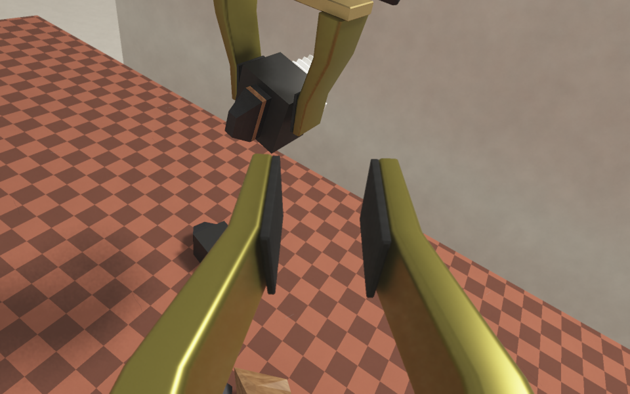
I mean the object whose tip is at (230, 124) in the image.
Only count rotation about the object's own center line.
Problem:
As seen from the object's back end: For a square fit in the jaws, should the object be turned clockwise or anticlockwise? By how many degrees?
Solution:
14° clockwise
